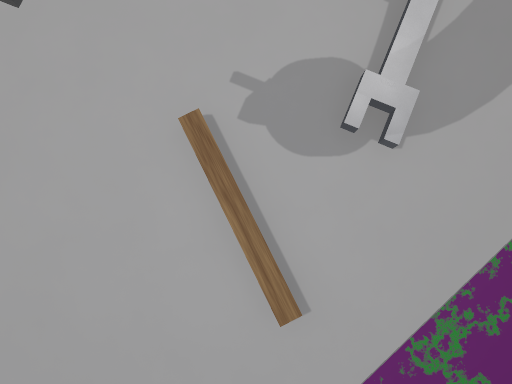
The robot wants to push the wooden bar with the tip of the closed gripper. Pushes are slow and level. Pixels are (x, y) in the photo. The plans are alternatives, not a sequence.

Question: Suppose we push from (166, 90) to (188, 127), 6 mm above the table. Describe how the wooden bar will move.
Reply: It slides along with almost no turn.

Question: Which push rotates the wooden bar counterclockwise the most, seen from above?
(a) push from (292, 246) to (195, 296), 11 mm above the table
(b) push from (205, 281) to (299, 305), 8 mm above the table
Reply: (b)

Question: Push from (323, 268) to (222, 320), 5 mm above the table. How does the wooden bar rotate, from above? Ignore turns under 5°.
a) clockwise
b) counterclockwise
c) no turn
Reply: a

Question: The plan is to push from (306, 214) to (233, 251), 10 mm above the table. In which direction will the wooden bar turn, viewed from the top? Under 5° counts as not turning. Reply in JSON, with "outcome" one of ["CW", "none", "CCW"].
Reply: {"outcome": "CW"}

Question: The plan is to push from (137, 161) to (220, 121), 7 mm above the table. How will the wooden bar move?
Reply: It slides, and turns clockwise by about 20° (seen from above).

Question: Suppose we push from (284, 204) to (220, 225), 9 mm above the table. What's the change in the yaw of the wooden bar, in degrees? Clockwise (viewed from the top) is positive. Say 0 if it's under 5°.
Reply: 23

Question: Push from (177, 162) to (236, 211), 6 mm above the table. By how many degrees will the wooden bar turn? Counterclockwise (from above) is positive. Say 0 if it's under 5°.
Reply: -14
